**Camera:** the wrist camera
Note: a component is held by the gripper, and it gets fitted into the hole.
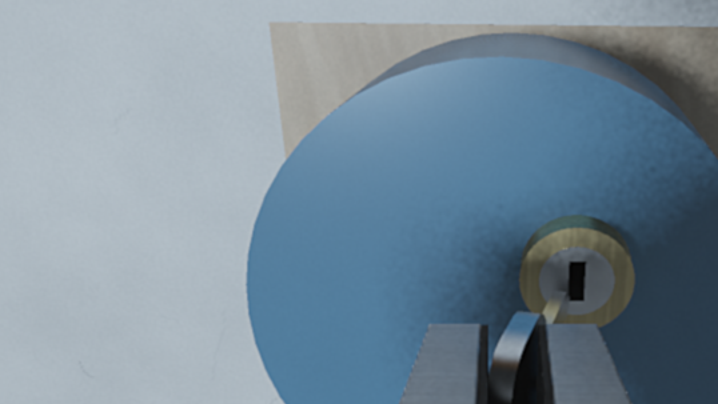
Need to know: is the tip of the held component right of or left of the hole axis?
Left

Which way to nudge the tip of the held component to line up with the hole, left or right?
Right

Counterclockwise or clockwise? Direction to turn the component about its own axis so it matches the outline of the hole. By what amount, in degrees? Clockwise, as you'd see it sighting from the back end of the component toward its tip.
0°

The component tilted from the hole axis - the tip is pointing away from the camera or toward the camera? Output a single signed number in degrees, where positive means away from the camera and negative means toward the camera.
2

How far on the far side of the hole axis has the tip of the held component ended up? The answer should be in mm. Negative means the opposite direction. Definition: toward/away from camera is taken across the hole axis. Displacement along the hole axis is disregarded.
3

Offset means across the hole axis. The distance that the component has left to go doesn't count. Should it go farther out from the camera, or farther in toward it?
Farther in toward the camera, 3 mm.

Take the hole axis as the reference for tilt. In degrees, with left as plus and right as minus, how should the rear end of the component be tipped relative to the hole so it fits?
-11°

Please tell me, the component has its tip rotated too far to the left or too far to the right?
Too far to the right.
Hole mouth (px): (576, 281)
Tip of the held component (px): (562, 302)
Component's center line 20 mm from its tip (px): (536, 360)
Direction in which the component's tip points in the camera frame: [0.27, -0.39, 0.88]
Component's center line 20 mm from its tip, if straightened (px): (564, 365)
